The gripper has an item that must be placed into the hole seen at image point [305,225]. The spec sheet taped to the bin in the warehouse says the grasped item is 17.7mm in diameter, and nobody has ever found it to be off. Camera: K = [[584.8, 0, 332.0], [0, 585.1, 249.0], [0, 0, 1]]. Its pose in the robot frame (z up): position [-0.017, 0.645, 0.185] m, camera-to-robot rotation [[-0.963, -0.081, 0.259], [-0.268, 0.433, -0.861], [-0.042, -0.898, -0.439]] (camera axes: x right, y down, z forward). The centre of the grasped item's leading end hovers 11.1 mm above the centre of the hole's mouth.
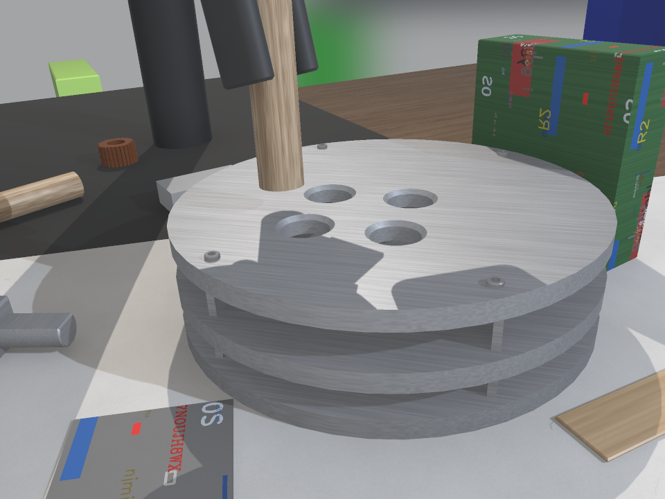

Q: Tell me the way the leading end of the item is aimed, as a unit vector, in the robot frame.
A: [-0.02, 0.06, -1.00]
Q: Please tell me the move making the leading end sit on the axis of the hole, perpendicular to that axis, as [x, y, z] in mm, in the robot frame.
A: [-12.8, 12.1, 0.0]
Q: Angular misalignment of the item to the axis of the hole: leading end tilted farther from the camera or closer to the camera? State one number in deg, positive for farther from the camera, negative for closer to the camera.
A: -3.4
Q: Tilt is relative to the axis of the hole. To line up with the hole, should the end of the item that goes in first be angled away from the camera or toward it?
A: away
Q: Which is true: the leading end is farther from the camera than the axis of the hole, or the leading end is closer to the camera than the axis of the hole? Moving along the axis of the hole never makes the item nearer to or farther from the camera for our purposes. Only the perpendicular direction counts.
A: farther
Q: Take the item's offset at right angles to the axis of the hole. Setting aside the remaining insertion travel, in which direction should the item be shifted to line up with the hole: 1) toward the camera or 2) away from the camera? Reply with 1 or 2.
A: 1
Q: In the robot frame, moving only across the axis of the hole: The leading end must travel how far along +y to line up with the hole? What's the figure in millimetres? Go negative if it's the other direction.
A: 12.1
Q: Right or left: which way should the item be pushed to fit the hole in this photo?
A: It should be pushed to the right.
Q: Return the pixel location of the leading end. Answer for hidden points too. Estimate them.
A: (281, 184)
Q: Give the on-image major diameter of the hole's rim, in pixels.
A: 50 px
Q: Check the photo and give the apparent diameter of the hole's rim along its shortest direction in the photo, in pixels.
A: 20 px
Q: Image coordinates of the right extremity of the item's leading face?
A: (304, 183)
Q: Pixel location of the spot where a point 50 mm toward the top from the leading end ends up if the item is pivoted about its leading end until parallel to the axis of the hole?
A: (270, 51)
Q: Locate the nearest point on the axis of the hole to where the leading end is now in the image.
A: (303, 197)
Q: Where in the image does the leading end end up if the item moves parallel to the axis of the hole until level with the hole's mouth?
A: (284, 211)
